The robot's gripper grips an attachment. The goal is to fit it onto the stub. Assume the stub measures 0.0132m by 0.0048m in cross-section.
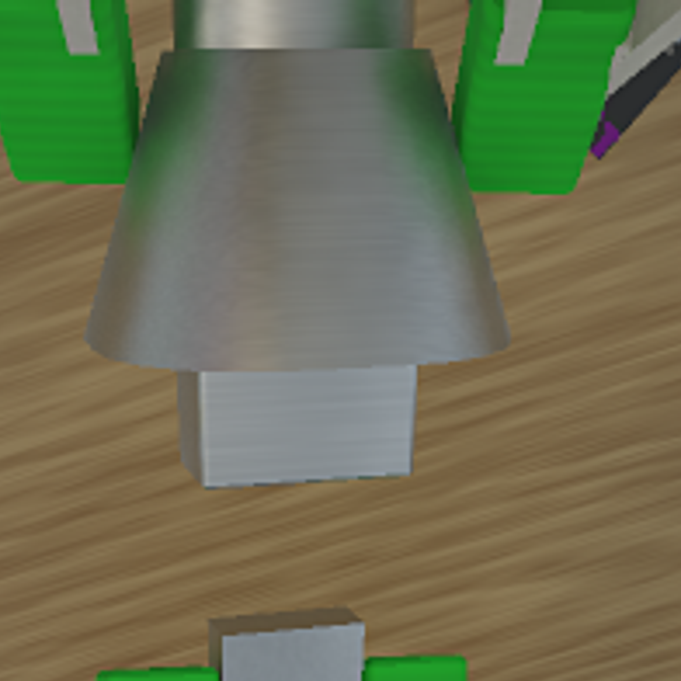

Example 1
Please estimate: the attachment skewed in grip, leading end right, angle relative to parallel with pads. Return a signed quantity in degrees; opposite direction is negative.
+1
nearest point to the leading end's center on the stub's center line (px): [288, 484]

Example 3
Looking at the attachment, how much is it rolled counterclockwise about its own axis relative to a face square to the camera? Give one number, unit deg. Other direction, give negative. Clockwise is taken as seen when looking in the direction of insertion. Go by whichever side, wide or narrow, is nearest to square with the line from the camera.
+15
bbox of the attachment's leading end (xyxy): [178, 449, 415, 490]
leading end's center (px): [295, 469]
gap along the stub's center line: 12 mm

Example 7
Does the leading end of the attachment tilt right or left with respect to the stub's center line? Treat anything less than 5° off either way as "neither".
neither
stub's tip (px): [286, 620]

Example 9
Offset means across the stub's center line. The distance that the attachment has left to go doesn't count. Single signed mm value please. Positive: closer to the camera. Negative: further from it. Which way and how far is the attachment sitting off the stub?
-5
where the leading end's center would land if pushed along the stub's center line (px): [292, 601]
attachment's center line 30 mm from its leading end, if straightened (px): [303, 51]

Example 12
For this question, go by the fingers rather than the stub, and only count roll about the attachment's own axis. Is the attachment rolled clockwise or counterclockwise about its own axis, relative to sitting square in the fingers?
counterclockwise
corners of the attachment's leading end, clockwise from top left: [178, 462], [379, 449], [415, 476], [202, 490]
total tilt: 1°
